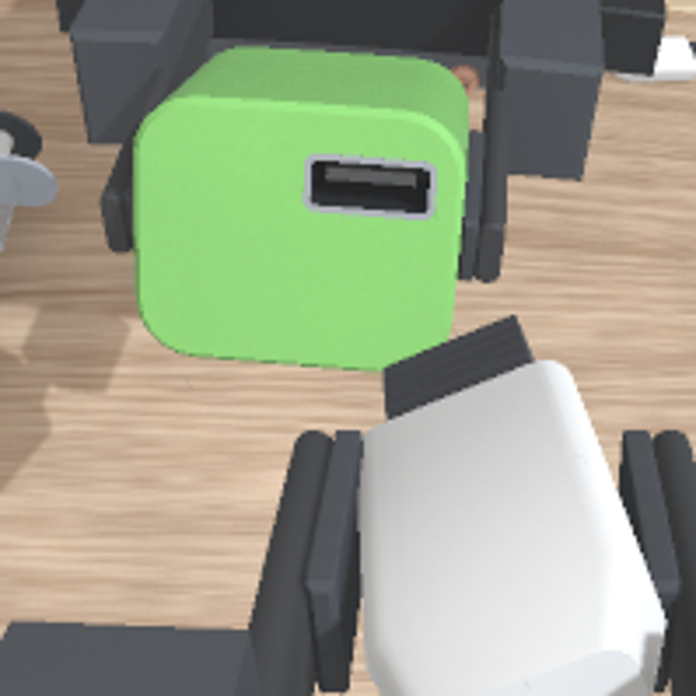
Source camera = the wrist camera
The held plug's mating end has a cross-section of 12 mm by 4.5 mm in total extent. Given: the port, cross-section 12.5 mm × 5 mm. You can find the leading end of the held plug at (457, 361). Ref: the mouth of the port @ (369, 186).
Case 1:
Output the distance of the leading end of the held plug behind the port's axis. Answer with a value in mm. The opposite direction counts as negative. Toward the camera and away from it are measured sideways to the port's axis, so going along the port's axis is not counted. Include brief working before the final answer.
Tip at (457, 361), port at (369, 186)
Gap along the axis ≈ 29.9 mm
Pushed straight in, it lands at (463, 237)
Its miss has a component of 35.3 px away from the viewer
Scale that way ≈ 8.86 px/mm
Offset = 35.3 / 8.86 = 4.0 mm
Final answer: 4.0

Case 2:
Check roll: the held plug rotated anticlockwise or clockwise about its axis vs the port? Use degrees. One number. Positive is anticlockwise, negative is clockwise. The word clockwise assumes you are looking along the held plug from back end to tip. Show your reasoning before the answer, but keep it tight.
Across its tip, its midline runs from (391, 388) to (524, 334)
Matched to the port, that would run from (385, 359) to (528, 364)
So it's rolled about 27° anticlockwise
Final answer: 27

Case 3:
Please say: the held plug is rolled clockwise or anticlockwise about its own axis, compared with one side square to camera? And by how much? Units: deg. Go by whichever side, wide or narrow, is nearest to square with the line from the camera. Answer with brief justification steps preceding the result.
Across its tip, its midline runs from (391, 388) to (524, 334)
Square to the camera, that would run from (387, 376) to (528, 347)
So it's rolled about 12° anticlockwise
Final answer: 12° anticlockwise

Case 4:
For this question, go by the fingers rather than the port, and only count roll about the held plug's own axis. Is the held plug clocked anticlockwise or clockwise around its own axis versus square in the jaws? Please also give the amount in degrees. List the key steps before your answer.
Across its tip, its midline runs from (391, 388) to (524, 334)
Square in the fingers, that would run from (385, 365) to (528, 357)
So it's rolled about 21° anticlockwise
Final answer: 21° anticlockwise

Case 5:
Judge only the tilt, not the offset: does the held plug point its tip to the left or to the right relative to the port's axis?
left

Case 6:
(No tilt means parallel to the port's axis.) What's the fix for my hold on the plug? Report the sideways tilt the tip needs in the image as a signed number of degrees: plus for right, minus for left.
7°
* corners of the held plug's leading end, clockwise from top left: (380, 367), (514, 312), (533, 356), (402, 409)
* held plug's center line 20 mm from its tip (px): (485, 493)
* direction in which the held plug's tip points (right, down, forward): [-0.11, -0.49, 0.86]
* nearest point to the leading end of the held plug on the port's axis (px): (336, 298)
